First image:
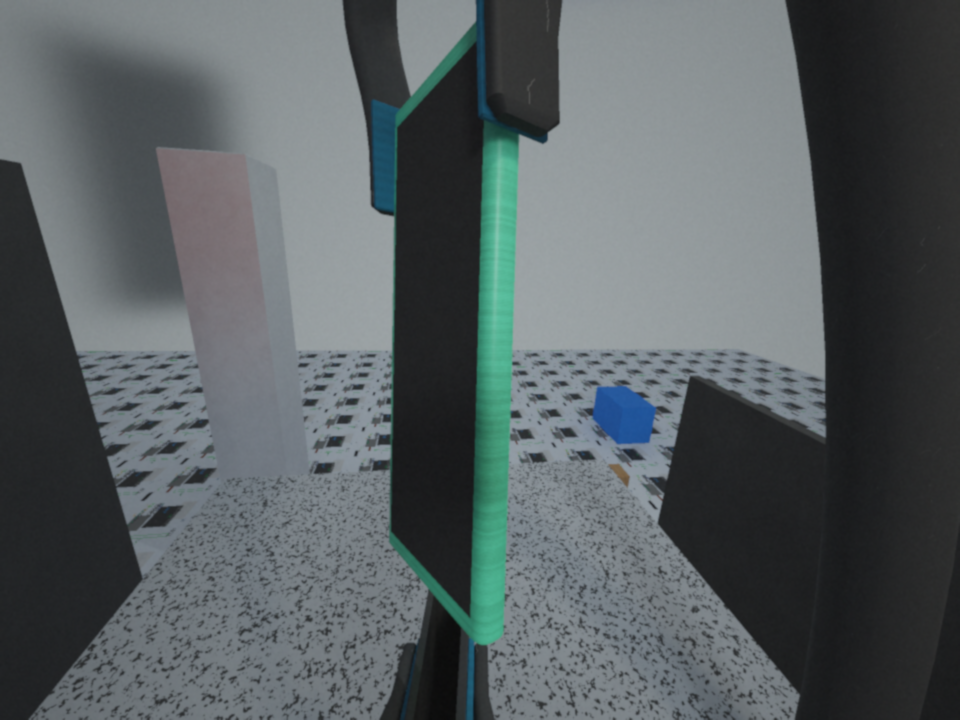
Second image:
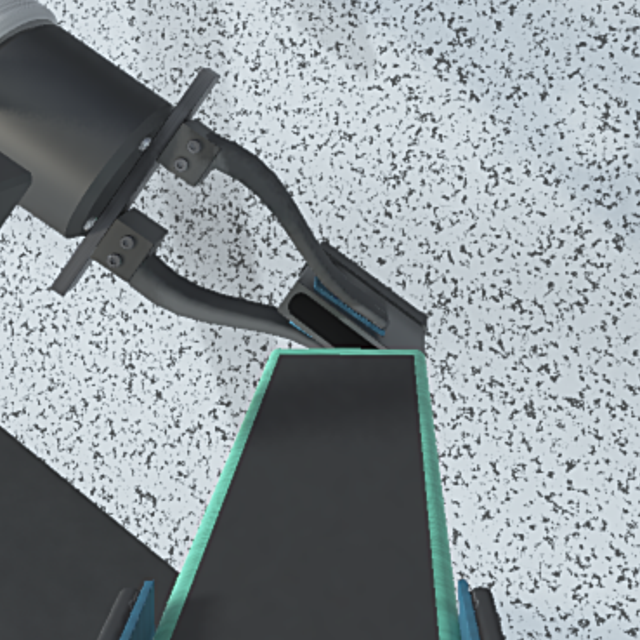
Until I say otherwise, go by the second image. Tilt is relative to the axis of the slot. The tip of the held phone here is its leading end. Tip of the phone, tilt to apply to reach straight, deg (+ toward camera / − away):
-3°
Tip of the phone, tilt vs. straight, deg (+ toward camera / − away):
3°
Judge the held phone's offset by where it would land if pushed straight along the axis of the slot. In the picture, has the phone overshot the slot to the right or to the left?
It has overshot to the right.
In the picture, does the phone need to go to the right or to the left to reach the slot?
It needs to go to the left.
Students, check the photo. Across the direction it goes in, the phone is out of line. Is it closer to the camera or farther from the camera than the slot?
Closer
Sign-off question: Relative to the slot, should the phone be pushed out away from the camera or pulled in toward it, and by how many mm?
Out away from the camera, 1.5 mm
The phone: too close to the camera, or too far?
Too close
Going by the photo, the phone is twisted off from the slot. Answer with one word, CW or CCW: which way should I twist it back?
CW
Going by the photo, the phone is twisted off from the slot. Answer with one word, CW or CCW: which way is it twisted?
CCW
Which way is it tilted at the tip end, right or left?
left
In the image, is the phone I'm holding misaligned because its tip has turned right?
No
